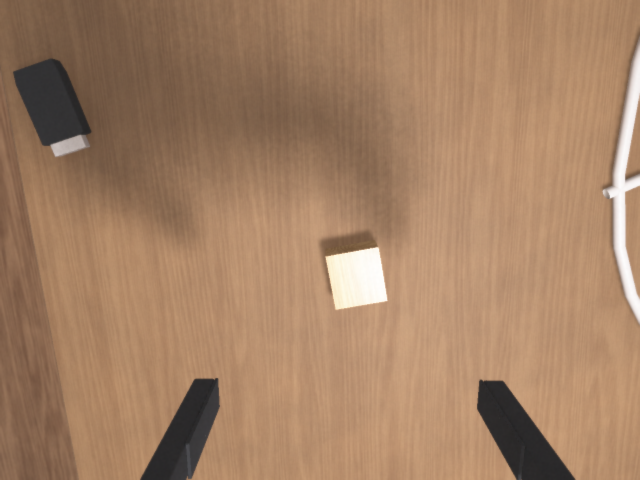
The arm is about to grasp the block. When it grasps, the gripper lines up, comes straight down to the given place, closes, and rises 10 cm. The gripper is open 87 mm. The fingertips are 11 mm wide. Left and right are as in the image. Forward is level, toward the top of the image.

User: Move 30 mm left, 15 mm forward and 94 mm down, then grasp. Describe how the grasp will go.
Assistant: A finger hits the block on the way in.

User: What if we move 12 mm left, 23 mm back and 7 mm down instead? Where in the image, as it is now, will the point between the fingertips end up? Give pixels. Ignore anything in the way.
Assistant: (312, 439)
